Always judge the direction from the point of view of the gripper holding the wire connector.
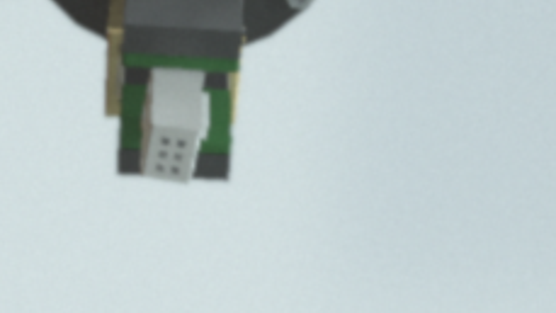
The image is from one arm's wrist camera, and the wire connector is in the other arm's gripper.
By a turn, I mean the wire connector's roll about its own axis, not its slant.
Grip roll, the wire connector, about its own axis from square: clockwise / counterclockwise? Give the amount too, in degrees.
7° counterclockwise
